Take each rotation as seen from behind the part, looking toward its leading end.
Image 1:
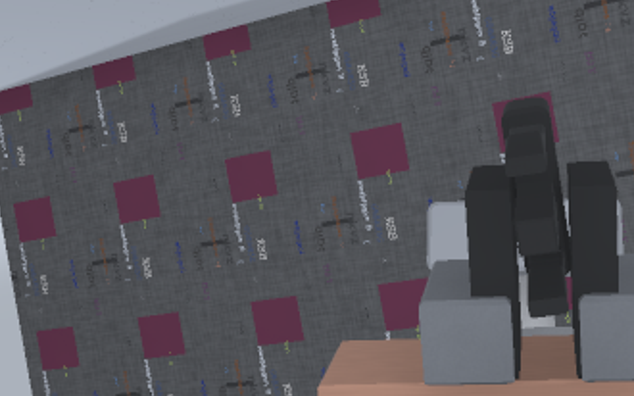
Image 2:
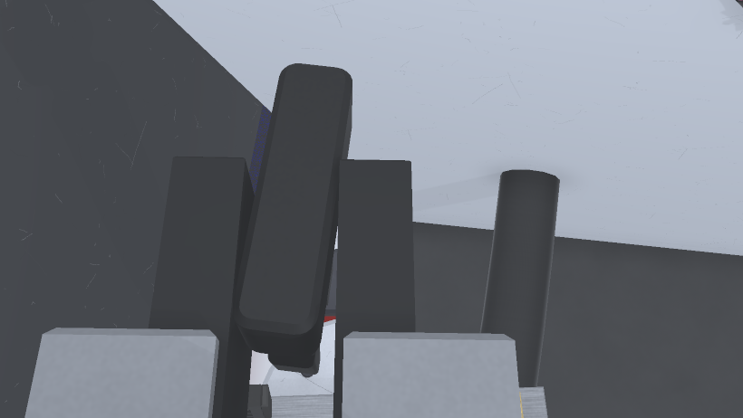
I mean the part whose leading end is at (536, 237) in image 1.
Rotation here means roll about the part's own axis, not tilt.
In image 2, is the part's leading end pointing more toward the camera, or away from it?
Away
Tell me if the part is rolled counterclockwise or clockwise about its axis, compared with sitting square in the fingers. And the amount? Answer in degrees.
Clockwise, 6 deg
